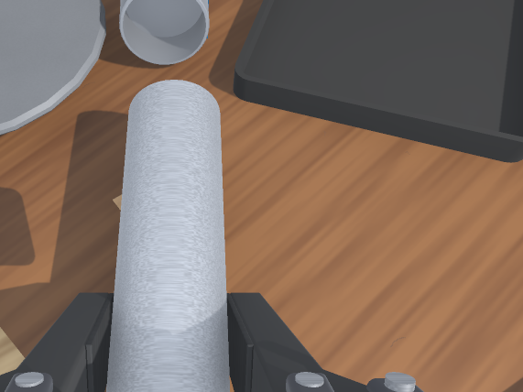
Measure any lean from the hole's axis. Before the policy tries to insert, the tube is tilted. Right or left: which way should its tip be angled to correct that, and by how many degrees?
Left, 2 degrees
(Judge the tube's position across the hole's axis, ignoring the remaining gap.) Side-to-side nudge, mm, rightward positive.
-4 mm
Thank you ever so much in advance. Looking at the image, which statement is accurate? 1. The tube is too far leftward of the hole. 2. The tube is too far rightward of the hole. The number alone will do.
2
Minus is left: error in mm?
4 mm
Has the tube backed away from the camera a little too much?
Yes
